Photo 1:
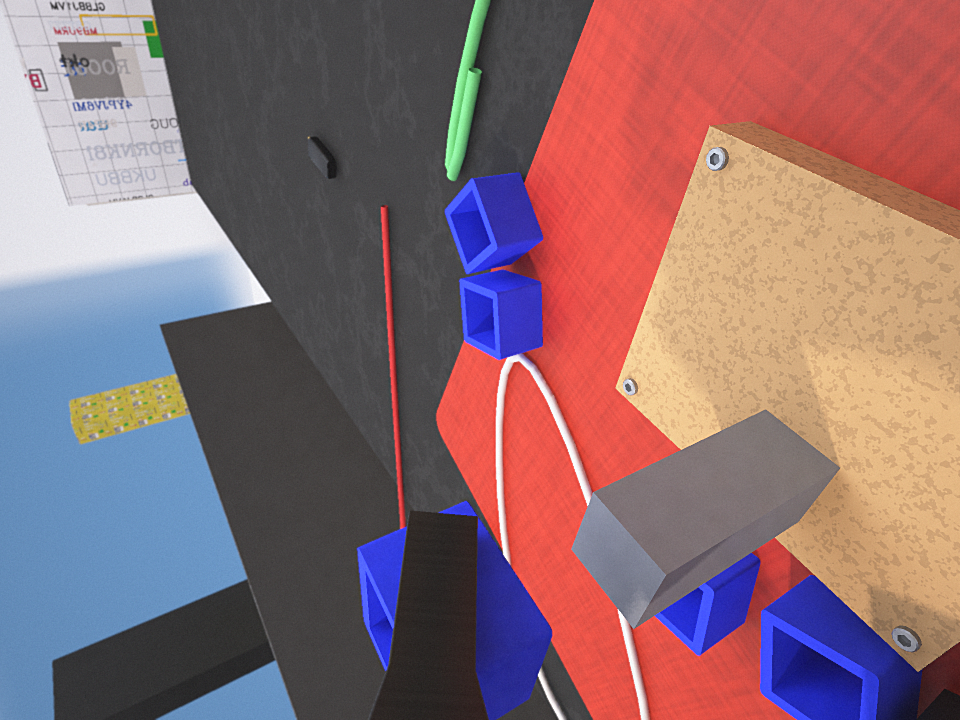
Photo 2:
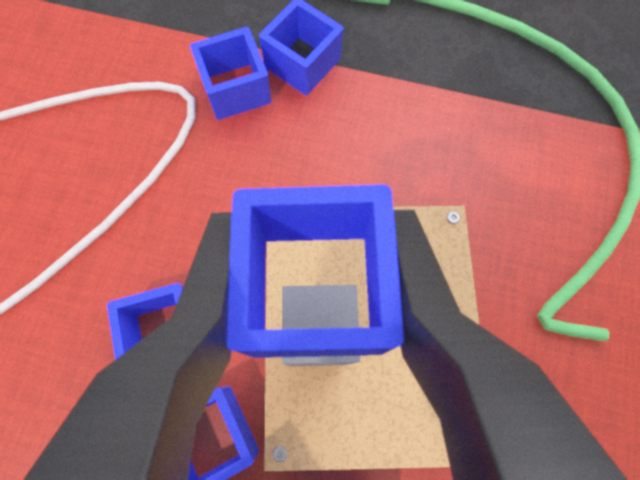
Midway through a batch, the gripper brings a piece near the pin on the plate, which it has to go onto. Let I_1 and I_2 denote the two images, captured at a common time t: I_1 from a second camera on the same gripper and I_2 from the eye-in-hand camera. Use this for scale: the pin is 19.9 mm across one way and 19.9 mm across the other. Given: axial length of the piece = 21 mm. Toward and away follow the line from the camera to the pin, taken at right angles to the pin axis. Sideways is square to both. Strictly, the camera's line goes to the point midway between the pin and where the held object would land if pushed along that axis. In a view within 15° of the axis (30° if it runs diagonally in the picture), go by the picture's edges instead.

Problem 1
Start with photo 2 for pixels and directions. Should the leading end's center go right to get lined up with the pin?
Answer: yes
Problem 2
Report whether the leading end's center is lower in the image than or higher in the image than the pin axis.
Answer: higher
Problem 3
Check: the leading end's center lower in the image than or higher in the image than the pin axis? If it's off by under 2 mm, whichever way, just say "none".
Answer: higher
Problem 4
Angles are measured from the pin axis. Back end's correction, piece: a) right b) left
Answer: a
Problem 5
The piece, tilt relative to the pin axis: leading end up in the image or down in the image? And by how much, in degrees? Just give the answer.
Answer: down, 1.2 degrees
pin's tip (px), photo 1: [613, 560]
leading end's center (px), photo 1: [498, 599]
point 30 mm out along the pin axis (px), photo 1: [484, 633]
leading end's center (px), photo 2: [316, 288]
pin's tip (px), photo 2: [320, 323]
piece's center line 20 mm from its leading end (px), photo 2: [313, 264]
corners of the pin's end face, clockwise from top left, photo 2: [282, 285], [357, 284], [360, 362], [282, 363]
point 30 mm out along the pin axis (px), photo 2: [324, 306]
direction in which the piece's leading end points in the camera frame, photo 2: [0.03, 0.31, 0.95]
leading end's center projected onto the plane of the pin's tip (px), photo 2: [314, 305]
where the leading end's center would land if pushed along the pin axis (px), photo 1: [596, 546]
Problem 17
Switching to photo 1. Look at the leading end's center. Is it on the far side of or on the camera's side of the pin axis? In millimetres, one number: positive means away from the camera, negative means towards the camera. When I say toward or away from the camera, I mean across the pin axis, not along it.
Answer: 2.9
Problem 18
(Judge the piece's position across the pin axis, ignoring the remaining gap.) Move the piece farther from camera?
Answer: No
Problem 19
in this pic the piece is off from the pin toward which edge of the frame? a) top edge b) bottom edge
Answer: a
